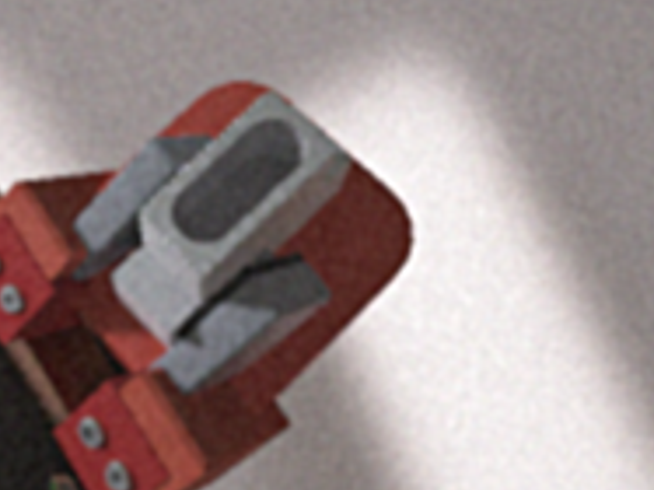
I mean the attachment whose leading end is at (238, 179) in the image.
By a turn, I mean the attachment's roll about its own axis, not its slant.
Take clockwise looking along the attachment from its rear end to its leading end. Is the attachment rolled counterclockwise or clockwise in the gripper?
clockwise
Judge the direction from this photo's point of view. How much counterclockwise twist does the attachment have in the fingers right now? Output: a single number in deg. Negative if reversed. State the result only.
+10.9
